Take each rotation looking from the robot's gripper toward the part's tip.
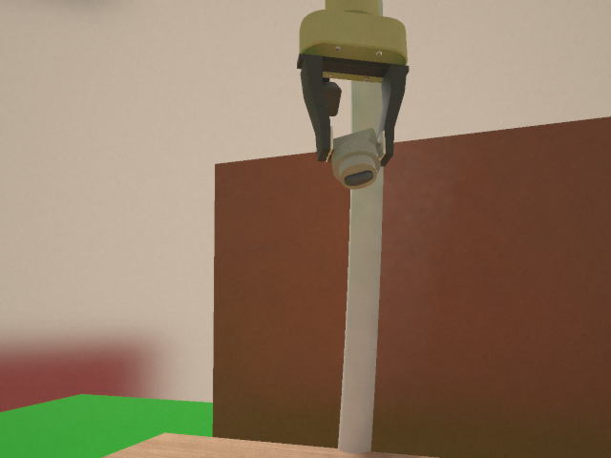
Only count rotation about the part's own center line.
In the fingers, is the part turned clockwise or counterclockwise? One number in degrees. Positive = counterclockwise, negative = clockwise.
-27

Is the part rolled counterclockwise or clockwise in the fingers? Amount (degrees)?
27° clockwise
